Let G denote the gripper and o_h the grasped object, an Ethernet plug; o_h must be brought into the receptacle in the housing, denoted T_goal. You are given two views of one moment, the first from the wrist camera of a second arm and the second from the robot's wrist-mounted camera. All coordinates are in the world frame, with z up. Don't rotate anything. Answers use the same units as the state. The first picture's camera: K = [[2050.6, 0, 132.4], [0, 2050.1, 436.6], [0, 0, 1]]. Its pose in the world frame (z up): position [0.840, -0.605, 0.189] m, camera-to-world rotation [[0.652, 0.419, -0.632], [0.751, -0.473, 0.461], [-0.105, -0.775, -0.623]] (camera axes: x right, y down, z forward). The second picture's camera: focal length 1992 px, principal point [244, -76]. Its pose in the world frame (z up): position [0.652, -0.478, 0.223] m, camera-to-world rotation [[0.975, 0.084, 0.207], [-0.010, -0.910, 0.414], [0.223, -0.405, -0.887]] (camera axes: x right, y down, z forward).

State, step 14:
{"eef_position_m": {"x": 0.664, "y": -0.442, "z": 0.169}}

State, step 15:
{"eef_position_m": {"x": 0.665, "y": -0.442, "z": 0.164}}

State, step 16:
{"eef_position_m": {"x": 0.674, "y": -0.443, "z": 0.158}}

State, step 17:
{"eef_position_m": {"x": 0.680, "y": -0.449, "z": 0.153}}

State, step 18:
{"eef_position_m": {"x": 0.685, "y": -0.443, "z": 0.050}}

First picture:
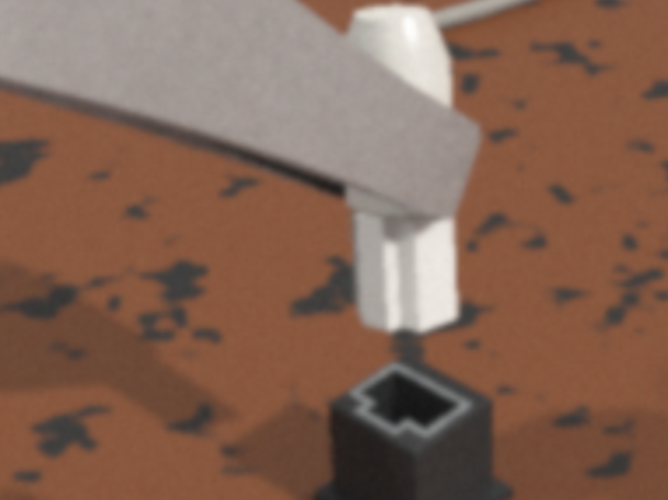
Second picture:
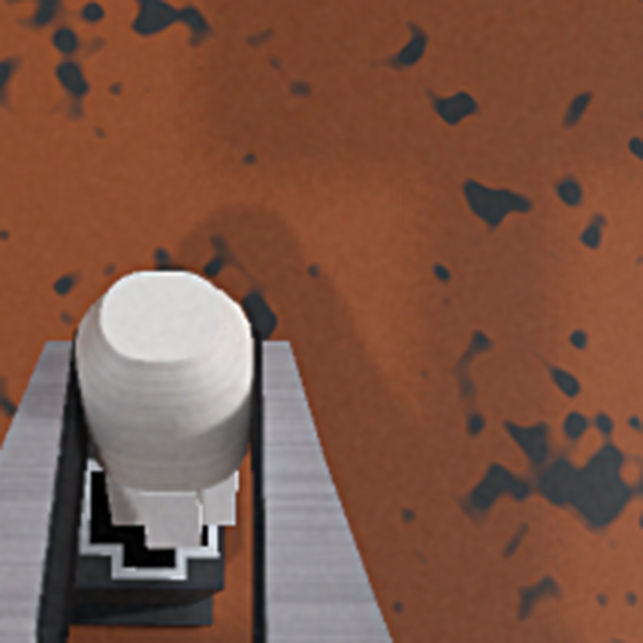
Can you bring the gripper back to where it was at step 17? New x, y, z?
{"x": 0.680, "y": -0.449, "z": 0.153}
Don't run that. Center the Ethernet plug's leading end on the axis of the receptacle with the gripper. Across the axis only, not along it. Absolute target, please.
{"x": 0.685, "y": -0.443, "z": 0.050}
